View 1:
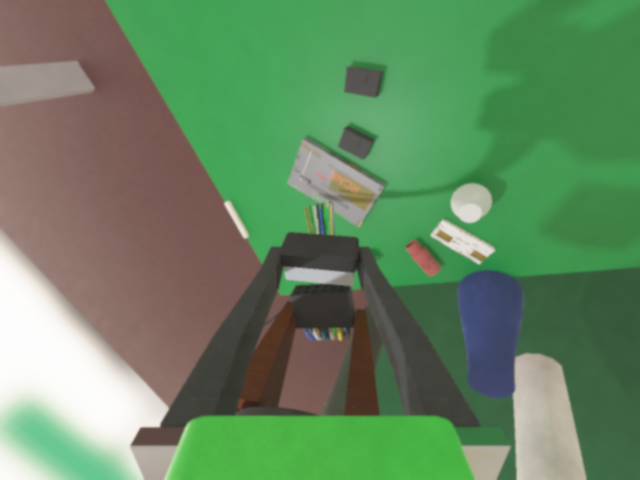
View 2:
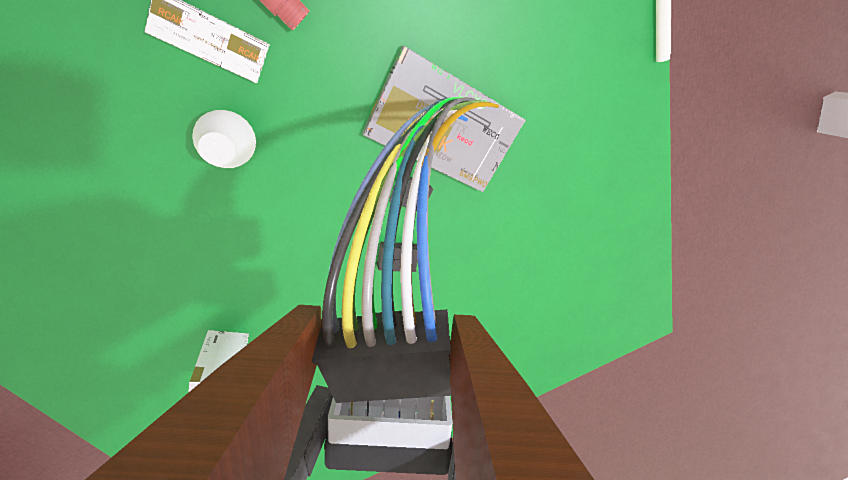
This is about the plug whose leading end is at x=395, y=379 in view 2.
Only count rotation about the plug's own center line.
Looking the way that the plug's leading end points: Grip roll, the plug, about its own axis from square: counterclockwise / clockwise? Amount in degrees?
1.6 degrees counterclockwise
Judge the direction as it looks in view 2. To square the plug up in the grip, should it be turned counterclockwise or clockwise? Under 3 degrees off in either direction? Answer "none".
none
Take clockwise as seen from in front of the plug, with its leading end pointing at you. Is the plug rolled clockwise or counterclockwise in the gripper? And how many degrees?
1.6 degrees clockwise
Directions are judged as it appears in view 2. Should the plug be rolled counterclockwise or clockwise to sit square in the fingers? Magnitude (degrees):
1.6 degrees clockwise
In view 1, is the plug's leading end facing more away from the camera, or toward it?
toward
